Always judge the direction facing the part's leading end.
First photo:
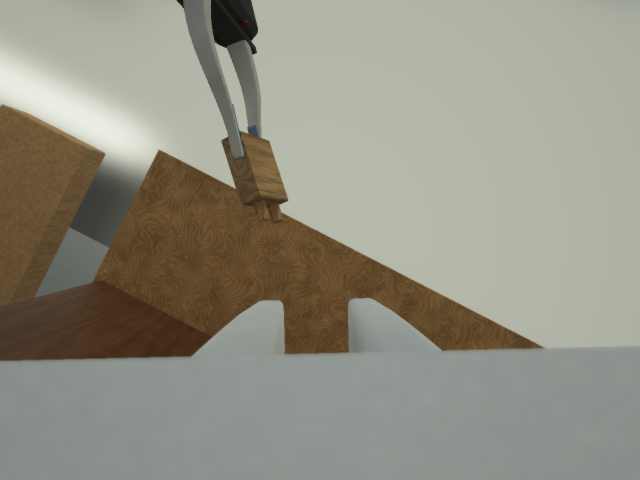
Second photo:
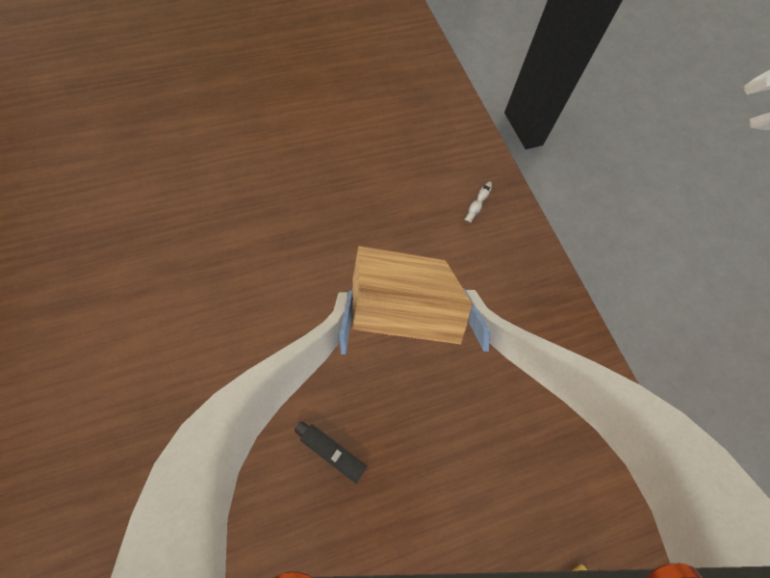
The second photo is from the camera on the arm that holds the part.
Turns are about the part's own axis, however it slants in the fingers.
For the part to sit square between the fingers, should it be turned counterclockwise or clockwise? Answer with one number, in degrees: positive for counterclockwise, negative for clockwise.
-12
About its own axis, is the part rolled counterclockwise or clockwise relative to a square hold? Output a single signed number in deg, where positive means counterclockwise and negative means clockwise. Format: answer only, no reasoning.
12
